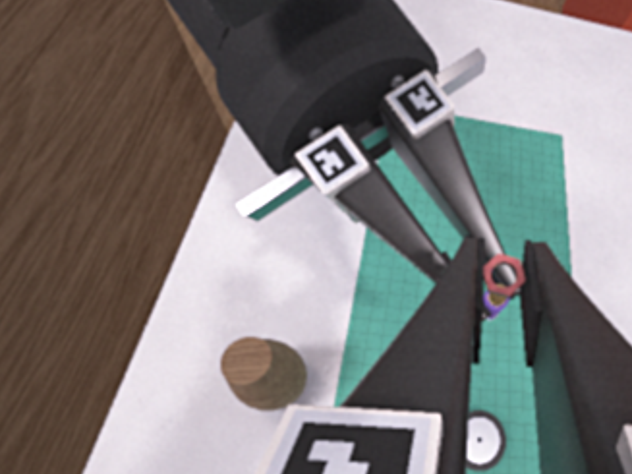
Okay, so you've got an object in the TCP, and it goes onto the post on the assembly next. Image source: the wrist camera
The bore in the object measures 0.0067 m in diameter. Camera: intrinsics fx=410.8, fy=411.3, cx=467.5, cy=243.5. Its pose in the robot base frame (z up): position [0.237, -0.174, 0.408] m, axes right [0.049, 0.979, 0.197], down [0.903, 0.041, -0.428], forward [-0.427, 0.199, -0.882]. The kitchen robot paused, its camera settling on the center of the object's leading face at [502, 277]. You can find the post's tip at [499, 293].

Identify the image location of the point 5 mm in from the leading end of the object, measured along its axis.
[504, 274]
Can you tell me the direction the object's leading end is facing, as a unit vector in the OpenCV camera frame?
[0.01, 0.23, 0.97]
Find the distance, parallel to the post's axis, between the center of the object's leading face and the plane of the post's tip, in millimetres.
Unclear from nearly end-on: roughly 16 to 30 mm. A look from the side would help.
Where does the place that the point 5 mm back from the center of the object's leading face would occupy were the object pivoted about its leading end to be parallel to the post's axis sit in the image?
[504, 274]
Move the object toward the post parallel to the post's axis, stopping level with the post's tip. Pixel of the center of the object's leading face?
[498, 286]
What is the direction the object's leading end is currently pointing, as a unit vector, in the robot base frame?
[-0.21, 0.22, -0.95]
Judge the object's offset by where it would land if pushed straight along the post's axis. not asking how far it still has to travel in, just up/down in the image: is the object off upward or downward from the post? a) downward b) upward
b
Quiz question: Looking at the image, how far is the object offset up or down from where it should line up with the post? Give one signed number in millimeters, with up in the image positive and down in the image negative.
+2 mm
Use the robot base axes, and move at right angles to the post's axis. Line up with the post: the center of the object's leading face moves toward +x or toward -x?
+x
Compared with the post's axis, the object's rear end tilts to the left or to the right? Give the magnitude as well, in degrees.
0°
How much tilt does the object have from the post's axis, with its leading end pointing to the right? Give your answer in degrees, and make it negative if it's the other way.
0
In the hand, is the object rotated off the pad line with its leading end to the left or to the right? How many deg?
0°
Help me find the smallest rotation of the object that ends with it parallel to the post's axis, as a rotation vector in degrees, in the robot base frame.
[0, 0, 0]
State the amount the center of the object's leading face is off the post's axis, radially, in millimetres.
2 mm
